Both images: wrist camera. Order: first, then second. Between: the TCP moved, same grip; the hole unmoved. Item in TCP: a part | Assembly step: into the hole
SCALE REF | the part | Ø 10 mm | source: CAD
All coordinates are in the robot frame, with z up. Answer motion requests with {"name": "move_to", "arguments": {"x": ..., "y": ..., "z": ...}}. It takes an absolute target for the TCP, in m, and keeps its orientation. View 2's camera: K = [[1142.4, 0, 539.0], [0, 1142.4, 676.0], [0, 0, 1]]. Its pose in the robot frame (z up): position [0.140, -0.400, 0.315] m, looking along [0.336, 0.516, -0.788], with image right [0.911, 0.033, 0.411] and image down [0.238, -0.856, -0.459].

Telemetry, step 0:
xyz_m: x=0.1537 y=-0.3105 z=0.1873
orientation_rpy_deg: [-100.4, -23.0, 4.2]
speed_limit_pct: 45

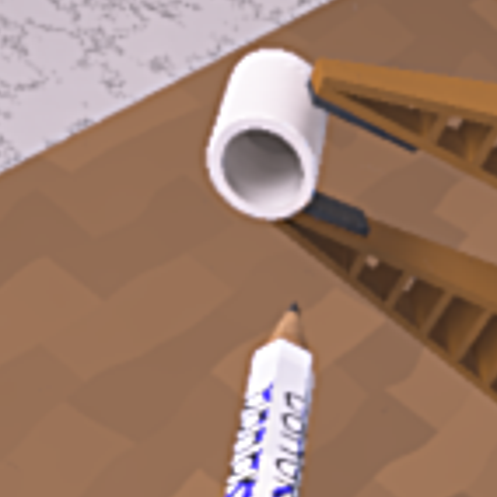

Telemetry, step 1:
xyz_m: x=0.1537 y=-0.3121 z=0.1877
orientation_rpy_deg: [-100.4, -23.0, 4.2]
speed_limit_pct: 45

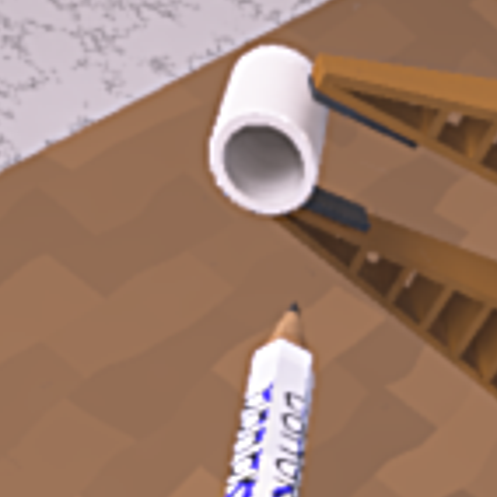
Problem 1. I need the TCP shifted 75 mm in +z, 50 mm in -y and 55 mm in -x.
{"name": "move_to", "arguments": {"x": 0.0987, "y": -0.3621, "z": 0.2627}}
